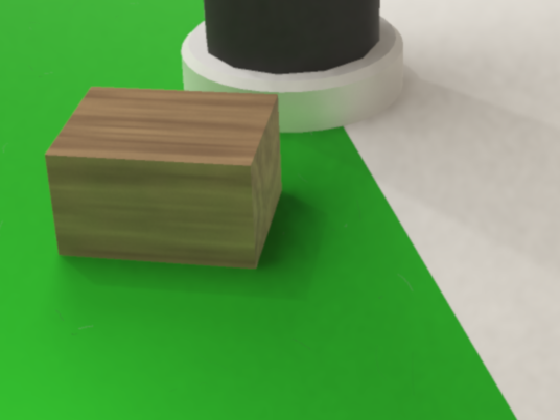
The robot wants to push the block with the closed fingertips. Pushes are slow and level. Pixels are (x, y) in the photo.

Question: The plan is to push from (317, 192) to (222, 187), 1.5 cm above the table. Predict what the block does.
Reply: It slides along with almost no turn.
